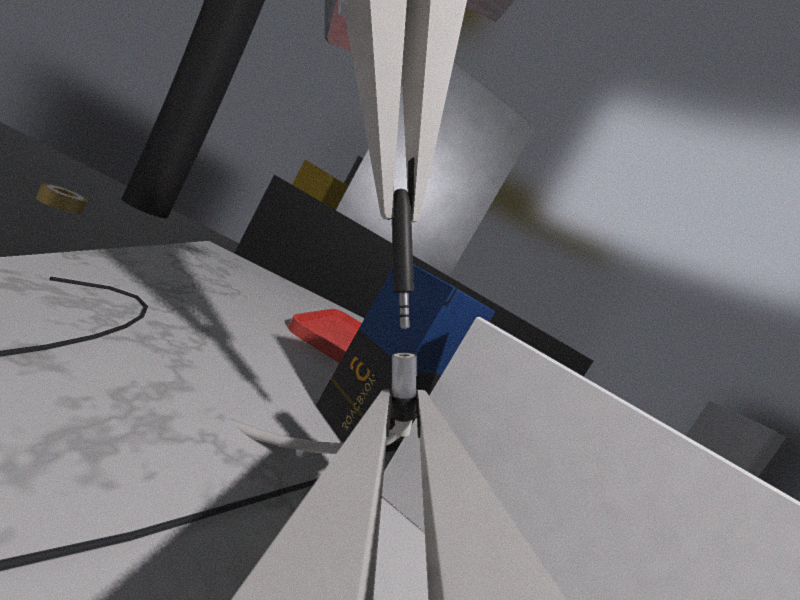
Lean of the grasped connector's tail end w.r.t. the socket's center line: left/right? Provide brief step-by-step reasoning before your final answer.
Tip at (404, 328)
50 mm back along its center line: (401, 201)
If it were straight, that would be at (406, 197)
The difference has a component of 5.8 px left
At about 2.57 px/mm, that's 5.8 / 2.57 = 2.3 mm
Its tail end leans asin(2.3 / 50) = 3° that way, so its tip points right
Answer: Left

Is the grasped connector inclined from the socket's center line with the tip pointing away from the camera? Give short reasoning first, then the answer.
Tip at (404, 328)
50 mm back along its center line: (401, 201)
If it were straight, that would be at (406, 197)
The difference has a component of 4.0 px away from the camera
At about 0.78 px/mm, that's 4.0 / 0.78 = 5.1 mm
Its tail end leans asin(5.1 / 50) = 6° that way, so its tip points toward the camera
Answer: No

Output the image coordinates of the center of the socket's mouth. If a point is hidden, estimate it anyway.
(404, 355)

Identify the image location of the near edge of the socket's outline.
(404, 356)

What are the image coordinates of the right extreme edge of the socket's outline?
(409, 355)

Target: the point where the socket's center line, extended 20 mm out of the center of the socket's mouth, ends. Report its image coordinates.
(405, 303)

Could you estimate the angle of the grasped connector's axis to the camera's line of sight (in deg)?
90

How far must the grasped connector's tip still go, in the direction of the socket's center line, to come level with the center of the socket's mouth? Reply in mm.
10.4 mm

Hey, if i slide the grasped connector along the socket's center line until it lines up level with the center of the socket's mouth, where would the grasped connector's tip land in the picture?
(404, 355)
